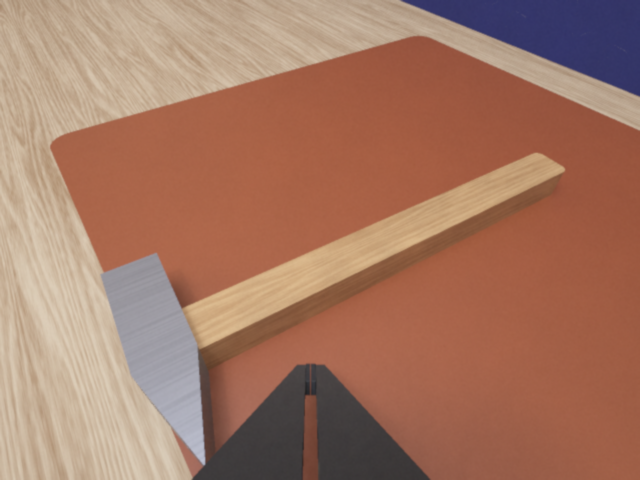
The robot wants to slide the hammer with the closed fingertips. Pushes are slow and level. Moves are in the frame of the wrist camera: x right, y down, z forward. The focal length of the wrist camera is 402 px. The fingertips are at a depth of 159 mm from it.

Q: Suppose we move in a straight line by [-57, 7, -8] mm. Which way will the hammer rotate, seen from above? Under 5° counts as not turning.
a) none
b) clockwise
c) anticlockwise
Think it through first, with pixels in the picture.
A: The push goes from [310, 369] to [159, 395].
In the picture, it goes mostly left.
The center of mass is at [203, 325]. Projected to the push's height, it's at [199, 314].
The push's line passes below the center of mass.
Pushing left, below the center of mass, turns it clockwise.
Answer: b

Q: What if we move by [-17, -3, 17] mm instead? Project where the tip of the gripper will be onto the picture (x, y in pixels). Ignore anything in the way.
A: [272, 351]

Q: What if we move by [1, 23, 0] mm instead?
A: [314, 427]

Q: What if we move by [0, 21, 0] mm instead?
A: [310, 424]

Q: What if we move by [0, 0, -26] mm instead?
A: [308, 395]
